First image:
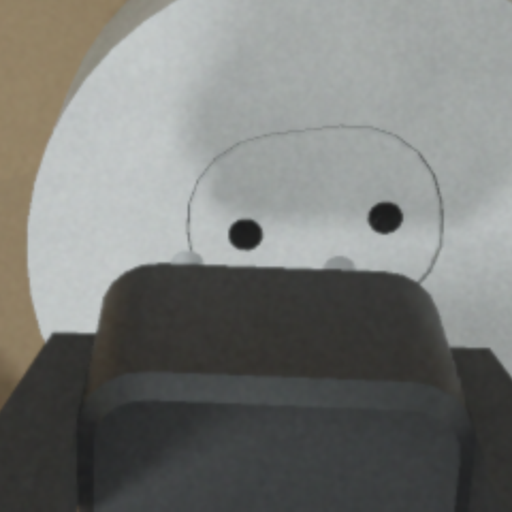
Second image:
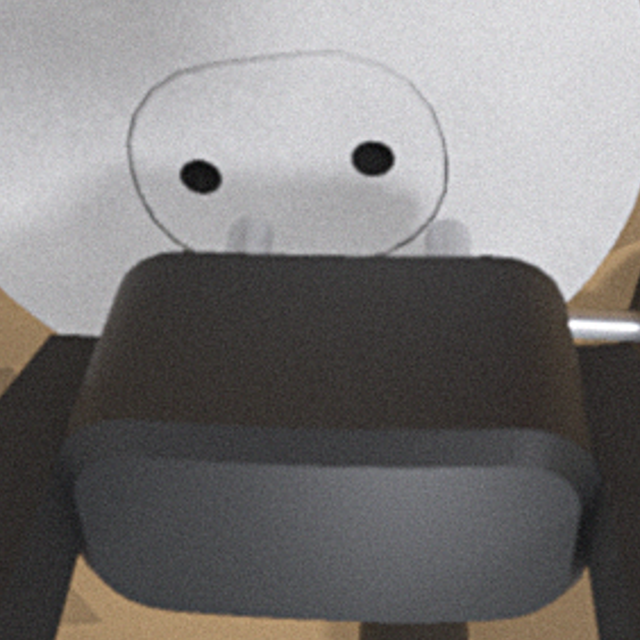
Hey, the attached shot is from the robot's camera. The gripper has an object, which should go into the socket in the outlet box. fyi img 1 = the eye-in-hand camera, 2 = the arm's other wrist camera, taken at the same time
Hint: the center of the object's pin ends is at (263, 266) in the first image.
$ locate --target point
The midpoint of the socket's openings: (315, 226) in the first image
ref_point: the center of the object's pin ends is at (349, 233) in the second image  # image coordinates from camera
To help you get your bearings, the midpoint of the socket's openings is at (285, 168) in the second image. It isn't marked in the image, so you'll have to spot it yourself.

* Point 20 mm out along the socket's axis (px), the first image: (330, 297)
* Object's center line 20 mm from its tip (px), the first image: (268, 360)
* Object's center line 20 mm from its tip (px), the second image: (339, 368)
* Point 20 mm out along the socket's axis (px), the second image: (261, 290)
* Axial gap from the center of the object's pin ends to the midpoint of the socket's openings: 12 mm
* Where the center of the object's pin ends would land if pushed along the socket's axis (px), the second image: (355, 167)
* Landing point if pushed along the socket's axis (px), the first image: (259, 227)
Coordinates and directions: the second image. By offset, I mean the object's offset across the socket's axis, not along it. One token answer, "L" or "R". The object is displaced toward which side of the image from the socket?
R
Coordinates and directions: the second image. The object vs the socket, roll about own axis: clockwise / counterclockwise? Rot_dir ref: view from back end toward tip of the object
Clockwise
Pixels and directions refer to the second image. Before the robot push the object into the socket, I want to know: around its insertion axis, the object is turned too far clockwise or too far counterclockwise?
Too far clockwise
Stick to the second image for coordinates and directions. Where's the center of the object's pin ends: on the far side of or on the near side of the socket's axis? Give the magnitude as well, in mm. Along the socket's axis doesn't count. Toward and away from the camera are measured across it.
2 mm to the near side
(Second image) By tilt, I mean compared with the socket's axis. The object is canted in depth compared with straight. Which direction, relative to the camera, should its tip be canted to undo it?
Toward the camera
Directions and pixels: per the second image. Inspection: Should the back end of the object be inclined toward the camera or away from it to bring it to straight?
The back end should be inclined 3.7° away from the camera.
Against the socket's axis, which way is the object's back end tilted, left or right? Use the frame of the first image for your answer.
Left
